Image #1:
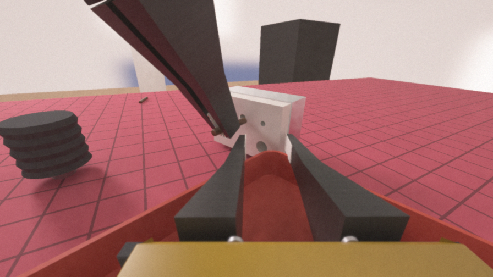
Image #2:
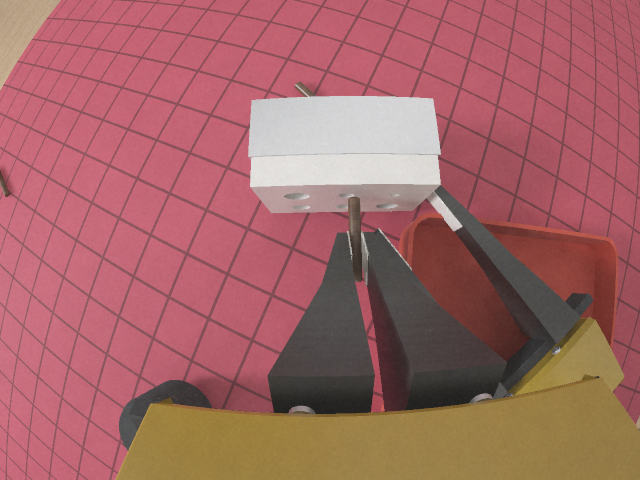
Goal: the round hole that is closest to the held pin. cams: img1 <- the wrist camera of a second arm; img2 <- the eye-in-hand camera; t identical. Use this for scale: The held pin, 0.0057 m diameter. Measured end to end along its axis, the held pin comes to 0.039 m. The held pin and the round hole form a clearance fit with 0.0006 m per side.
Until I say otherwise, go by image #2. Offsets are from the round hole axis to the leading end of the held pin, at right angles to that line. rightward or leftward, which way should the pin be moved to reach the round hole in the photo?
leftward

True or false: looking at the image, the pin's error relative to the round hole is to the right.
True
